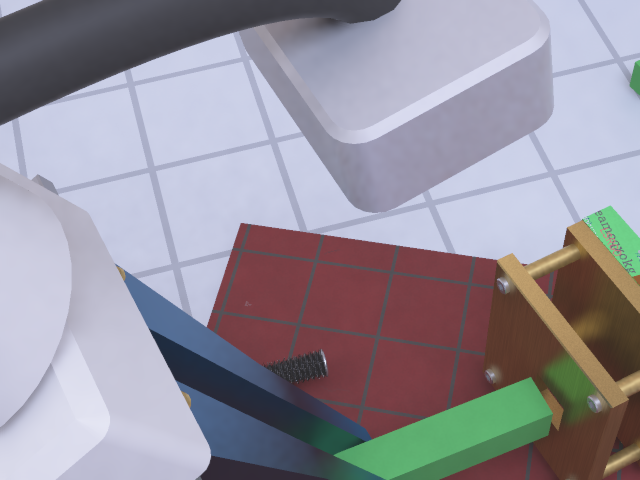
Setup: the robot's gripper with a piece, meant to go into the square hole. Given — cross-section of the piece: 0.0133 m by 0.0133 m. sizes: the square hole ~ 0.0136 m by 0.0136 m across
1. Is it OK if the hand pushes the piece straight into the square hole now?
No. Swing the piece's rear end 5° toward the bottom of the picture and 2° toward the viewer, pivoting on its tip. Then guide it straight in.
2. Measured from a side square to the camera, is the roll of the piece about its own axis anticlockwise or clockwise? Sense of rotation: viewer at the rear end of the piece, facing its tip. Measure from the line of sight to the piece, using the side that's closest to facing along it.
Anticlockwise
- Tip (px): (539, 406)
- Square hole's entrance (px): (547, 402)
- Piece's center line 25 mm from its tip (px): (463, 436)
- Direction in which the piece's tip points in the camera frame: [0.93, -0.33, 0.18]
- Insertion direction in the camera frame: [0.89, -0.39, 0.24]
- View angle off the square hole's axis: 69°
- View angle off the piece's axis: 72°
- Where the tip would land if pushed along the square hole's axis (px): (547, 402)
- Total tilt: 5°
